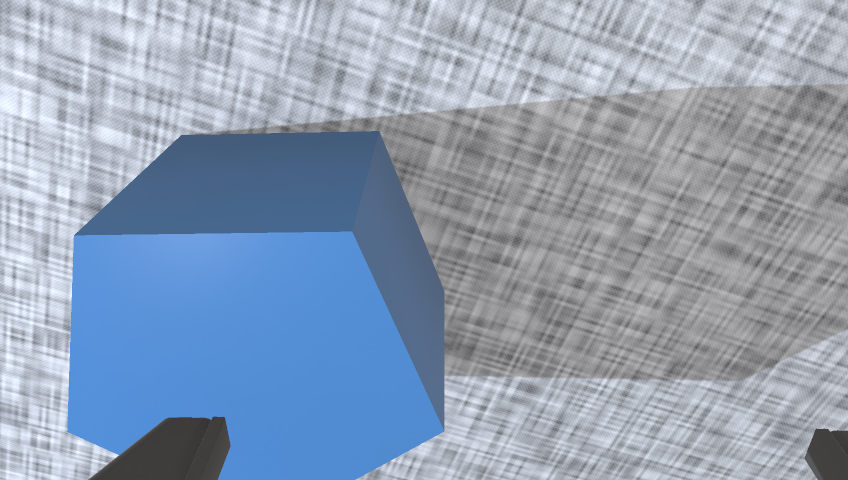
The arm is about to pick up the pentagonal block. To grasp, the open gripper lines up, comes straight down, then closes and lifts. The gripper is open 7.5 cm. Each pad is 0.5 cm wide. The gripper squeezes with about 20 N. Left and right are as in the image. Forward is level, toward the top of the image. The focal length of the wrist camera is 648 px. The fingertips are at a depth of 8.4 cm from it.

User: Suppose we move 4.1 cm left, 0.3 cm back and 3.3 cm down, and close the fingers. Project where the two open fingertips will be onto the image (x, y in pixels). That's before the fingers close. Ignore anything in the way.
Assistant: (61, 303) and (478, 309)

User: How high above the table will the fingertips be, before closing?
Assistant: 2.2 cm

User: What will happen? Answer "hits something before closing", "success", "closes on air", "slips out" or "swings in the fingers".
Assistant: success

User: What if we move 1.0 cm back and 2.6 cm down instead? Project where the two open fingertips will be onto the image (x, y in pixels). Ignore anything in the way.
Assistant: (281, 361) and (715, 369)
